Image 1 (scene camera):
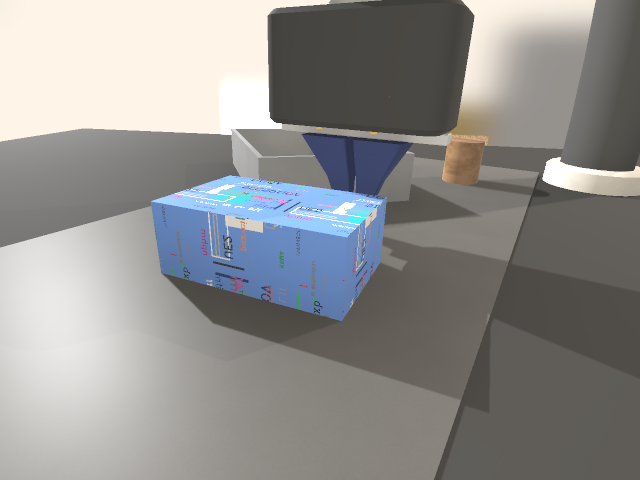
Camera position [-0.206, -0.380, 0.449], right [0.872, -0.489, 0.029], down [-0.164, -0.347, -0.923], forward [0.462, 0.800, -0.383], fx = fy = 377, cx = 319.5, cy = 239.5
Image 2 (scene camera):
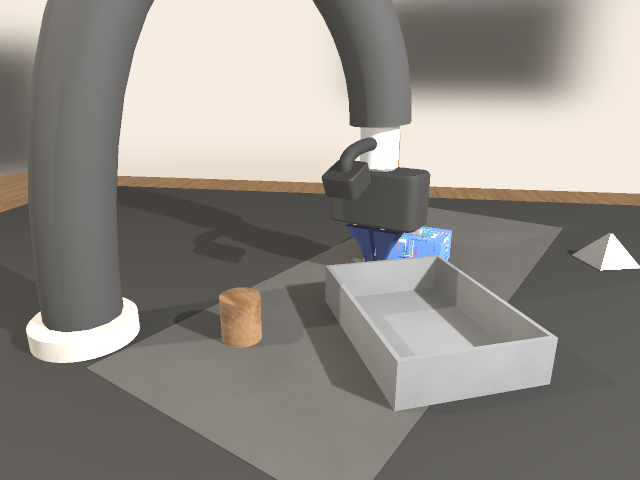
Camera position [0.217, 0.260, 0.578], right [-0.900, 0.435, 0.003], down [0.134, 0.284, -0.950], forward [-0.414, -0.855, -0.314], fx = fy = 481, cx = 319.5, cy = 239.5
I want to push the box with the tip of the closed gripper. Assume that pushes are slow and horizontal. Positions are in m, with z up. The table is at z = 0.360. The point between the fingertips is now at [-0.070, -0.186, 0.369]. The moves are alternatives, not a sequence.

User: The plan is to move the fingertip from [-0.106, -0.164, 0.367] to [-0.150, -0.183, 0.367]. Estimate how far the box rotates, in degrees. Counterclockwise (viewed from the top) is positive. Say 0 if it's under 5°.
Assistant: 23

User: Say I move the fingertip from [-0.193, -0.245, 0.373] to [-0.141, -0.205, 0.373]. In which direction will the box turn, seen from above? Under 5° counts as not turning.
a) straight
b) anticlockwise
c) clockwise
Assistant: c

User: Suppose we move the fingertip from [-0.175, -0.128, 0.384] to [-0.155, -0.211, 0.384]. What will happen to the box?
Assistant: It slides, and turns counterclockwise by about 10° (seen from above).
